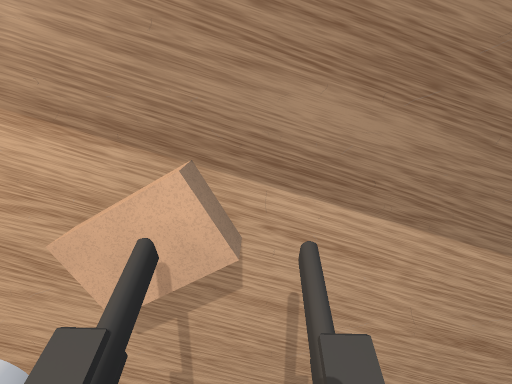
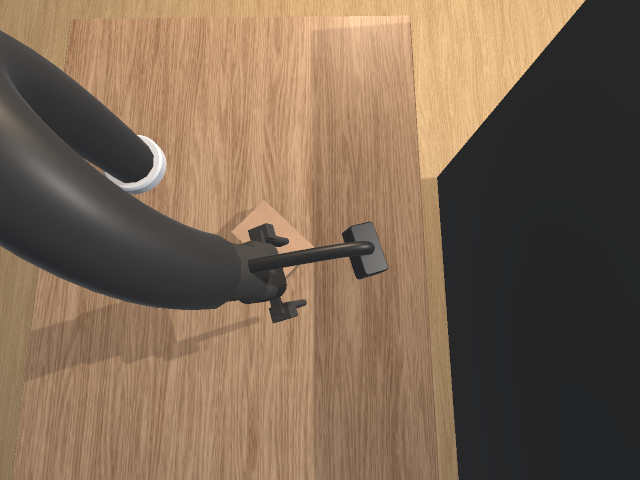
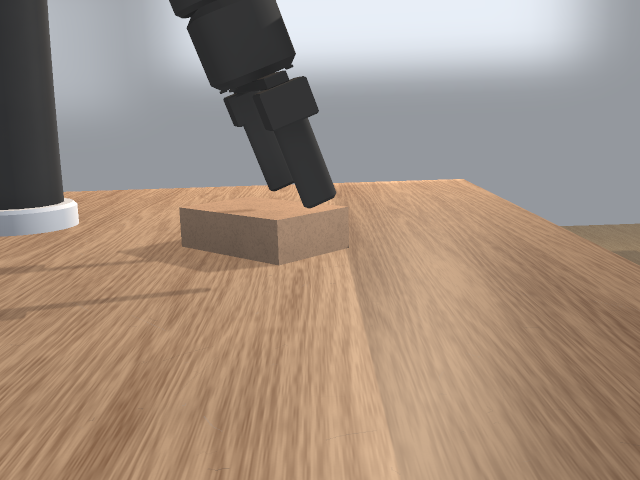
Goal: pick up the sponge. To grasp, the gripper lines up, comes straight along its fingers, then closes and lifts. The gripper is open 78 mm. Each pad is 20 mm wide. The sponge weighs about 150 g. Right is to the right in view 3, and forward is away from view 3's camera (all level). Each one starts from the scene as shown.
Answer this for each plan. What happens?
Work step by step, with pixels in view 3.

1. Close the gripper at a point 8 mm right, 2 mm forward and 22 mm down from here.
Open fingertips: (298, 218) and (333, 238)
Their height above the table: 21 mm
Way in: a finger hits the sponge at (280, 208).
Answer: A finger hits the sponge on the way in.

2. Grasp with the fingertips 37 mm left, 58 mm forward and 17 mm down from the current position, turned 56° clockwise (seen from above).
Open fingertips: (209, 217) and (287, 202)
Their height above the table: 25 mm
Way in: clear.
The fingers overlap it by 7 mm from their tips.
Width at the pads: 66 mm
Once gripped, the pads press on it about 10° from head-on.
Weight: about 150 g
Center of mass: (262, 227)
The pads can hold that.
Answer: It's held firmly, and lifts cleanly.

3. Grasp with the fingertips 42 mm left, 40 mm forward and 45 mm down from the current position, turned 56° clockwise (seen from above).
Open fingertips: (201, 264) and (282, 243)
Their height above the table: -2 mm
Way in: a finger hits the sponge at (265, 200).
Answer: A finger hits the sponge on the way in.

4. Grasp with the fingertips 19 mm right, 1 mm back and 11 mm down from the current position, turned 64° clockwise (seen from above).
Open fingertips: (284, 219) and (375, 203)
Their height above the table: 32 mm
Way in: clear.
Between the pads: nothing. They close 7 mm to the side of it.
Answer: The fingers miss it, and close on air.

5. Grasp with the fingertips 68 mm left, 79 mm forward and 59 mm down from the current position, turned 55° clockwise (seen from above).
Open fingertips: (174, 272) and (251, 252)
Their height above the table: -16 mm
Way in: a finger hits the table at (154, 249).
Answer: A finger hits the table on the way in.

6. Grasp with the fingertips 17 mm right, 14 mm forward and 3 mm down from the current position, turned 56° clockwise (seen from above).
Open fingertips: (287, 202) and (363, 187)
Their height above the table: 40 mm
Way in: clear.
Between the pads: nothing. They close 9 mm short of it.
Answer: The fingers miss it, and close on air.
